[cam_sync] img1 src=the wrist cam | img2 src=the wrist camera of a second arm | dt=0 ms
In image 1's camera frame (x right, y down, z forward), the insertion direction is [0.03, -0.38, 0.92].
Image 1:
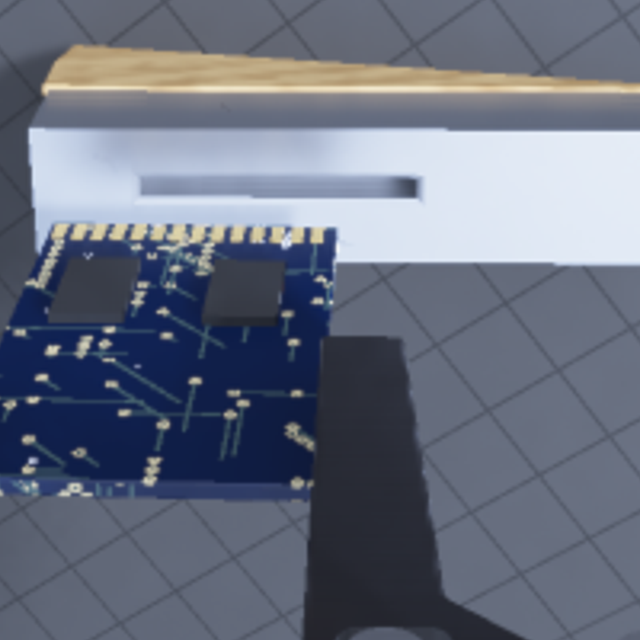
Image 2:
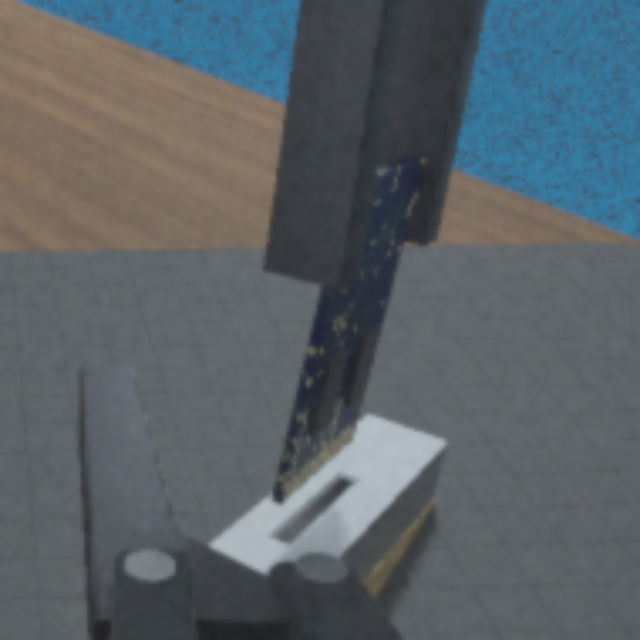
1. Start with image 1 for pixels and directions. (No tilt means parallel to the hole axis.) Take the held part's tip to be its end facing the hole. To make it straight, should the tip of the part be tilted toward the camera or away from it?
The tip should be tilted 2° away from the camera.
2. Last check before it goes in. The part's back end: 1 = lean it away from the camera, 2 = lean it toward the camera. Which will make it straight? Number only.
2
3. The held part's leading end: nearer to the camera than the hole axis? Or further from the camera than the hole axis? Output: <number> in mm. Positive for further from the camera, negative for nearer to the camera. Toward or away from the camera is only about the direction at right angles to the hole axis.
2.2
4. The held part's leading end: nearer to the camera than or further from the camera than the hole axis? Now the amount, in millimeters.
2.2 mm further
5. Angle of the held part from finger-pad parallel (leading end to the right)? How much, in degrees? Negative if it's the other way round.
1
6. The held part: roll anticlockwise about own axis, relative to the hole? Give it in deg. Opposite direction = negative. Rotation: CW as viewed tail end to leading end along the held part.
0
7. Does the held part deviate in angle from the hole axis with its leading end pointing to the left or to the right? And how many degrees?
1° right
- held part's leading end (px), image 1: (195, 231)
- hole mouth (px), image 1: (277, 189)
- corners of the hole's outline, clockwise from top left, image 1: (137, 179), (417, 180), (417, 200), (138, 199)
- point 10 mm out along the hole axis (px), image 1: (272, 227)
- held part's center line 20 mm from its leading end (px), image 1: (170, 325)
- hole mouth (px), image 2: (316, 505)
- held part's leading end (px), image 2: (314, 469)
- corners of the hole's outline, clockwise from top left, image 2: (272, 536), (342, 473), (355, 478), (287, 542)
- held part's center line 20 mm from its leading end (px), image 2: (344, 347)
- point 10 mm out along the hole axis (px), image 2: (329, 448)
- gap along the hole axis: 9.3 mm
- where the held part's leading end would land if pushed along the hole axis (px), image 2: (302, 524)
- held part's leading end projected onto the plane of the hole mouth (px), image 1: (203, 195)
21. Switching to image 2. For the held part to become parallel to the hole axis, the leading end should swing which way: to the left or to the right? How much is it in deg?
1° right
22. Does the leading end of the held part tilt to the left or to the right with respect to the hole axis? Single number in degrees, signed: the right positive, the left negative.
-1
